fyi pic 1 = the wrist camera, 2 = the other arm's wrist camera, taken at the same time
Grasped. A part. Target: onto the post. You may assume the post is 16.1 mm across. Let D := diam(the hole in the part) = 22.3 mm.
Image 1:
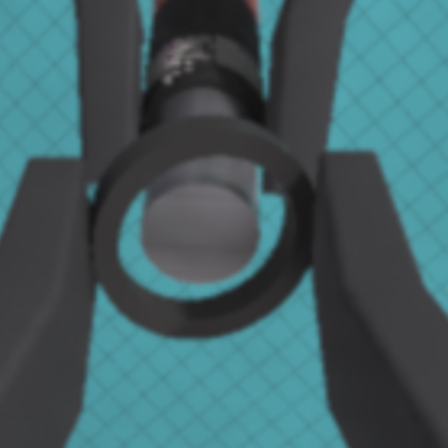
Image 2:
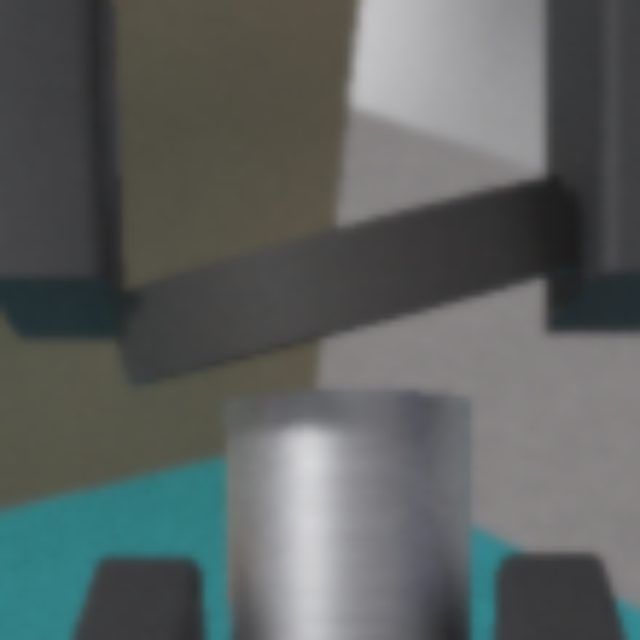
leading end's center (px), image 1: (199, 222)
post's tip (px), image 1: (199, 236)
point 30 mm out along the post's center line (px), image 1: (195, 393)
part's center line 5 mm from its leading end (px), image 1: (208, 240)
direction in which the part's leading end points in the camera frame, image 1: [-0.23, -0.54, 0.81]
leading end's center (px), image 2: (351, 328)
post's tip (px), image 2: (348, 402)
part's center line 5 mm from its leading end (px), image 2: (332, 245)
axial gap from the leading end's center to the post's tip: 4.0 mm
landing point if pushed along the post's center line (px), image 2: (352, 394)
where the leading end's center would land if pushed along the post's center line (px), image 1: (199, 205)
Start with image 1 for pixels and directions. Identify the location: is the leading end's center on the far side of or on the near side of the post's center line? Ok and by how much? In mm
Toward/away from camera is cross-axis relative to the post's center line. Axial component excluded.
near side, 5.0 mm
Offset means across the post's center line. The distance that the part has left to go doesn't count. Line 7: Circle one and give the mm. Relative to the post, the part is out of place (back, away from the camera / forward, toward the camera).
Forward, toward the camera, 5.0 mm
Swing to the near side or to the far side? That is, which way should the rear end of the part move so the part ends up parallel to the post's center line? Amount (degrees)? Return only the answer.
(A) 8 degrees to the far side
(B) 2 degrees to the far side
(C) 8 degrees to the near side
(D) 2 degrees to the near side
A
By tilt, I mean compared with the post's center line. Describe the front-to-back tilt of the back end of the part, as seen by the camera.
Leaning toward the camera
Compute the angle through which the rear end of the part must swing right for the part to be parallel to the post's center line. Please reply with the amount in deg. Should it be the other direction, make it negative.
-14
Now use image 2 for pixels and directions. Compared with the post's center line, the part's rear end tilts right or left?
left
